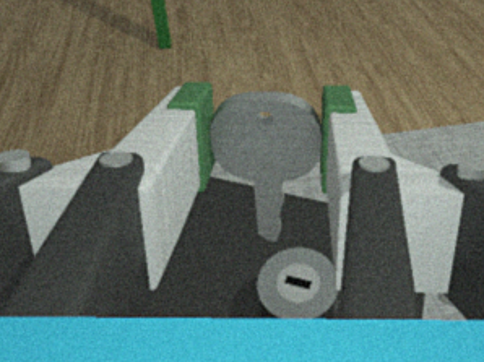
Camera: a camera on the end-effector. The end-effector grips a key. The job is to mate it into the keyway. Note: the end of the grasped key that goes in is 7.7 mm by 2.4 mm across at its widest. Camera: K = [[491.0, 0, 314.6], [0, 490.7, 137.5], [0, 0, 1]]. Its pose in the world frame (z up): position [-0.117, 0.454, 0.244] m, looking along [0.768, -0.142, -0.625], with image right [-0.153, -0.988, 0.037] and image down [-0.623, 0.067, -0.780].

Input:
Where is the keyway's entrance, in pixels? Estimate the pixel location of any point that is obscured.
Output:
(298, 282)
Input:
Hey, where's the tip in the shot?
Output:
(272, 237)
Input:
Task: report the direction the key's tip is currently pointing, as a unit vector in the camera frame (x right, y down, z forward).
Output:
[-0.02, 0.75, 0.66]
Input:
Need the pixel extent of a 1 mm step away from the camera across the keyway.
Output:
2.8
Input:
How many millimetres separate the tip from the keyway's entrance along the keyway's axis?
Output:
21.4 mm
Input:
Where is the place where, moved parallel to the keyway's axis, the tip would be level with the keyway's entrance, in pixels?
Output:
(275, 275)
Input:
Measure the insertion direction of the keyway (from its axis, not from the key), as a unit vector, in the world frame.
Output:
[0.09, -0.04, -1.00]
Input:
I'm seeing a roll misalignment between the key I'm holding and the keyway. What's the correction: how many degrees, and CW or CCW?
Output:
16° CW
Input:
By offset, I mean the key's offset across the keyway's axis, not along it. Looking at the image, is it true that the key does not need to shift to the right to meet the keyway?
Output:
No
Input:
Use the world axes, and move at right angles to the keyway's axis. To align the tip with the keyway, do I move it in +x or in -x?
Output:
-x
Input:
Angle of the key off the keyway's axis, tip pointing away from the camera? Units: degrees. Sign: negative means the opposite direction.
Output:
-2
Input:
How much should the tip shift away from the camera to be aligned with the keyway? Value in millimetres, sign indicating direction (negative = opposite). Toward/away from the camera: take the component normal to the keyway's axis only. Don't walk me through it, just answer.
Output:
-2.9
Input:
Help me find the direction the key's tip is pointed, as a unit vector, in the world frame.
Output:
[0.05, -0.02, -1.00]
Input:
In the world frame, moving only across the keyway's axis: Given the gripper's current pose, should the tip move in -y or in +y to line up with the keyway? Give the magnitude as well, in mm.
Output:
-y, 6.8 mm
